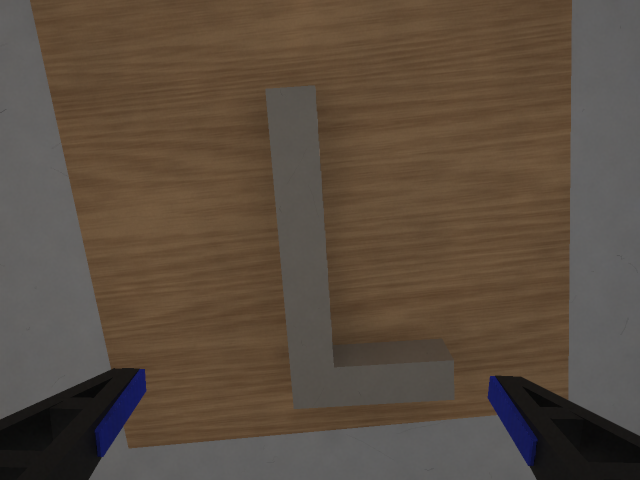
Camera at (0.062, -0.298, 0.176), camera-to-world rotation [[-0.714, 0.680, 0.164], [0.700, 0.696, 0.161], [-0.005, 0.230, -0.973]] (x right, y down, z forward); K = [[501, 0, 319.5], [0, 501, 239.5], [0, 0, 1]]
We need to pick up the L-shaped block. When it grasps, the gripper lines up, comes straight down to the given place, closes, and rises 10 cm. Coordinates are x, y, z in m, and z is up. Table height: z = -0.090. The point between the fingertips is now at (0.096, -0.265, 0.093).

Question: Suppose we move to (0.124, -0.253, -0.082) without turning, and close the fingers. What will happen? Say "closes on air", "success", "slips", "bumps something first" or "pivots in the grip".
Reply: success

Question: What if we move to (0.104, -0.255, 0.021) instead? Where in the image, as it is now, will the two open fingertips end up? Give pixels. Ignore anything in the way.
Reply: (227, 307) and (419, 311)

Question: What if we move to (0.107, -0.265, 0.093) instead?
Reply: (106, 417) and (442, 423)
